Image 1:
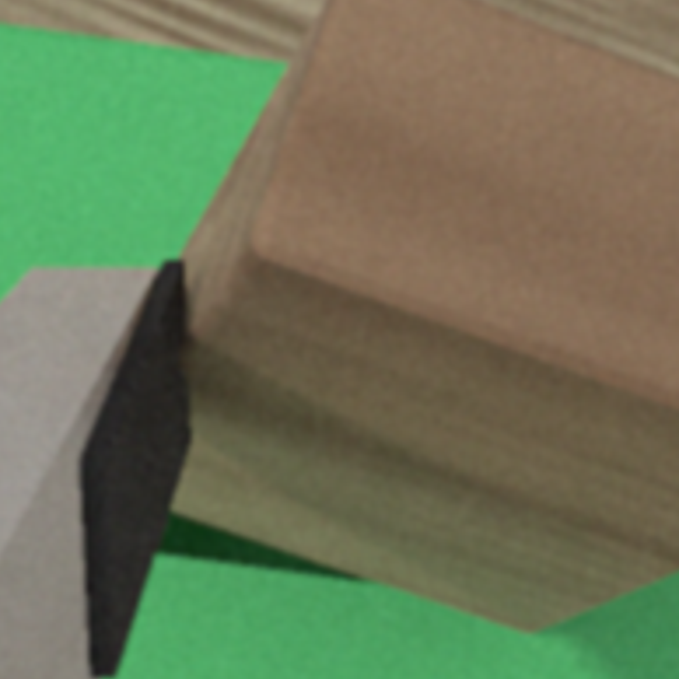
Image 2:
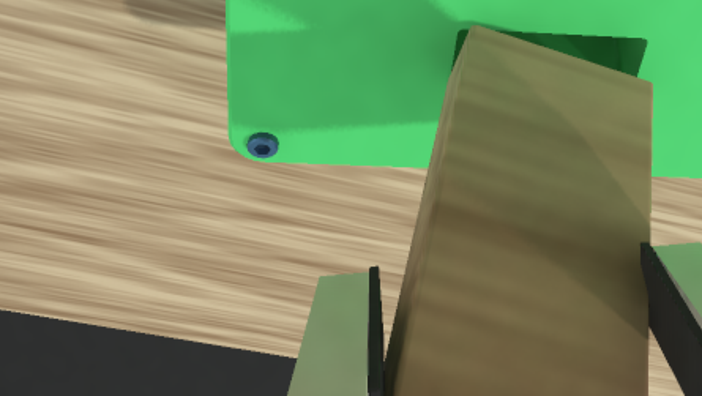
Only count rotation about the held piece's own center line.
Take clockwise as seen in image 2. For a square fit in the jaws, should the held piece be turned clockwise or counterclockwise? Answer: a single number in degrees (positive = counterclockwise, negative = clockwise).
17
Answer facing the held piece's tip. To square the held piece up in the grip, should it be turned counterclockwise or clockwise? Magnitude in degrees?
clockwise, 17 degrees
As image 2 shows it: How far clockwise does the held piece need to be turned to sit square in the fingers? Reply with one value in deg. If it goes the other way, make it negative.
-17
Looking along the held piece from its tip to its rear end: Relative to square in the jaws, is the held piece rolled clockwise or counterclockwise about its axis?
counterclockwise
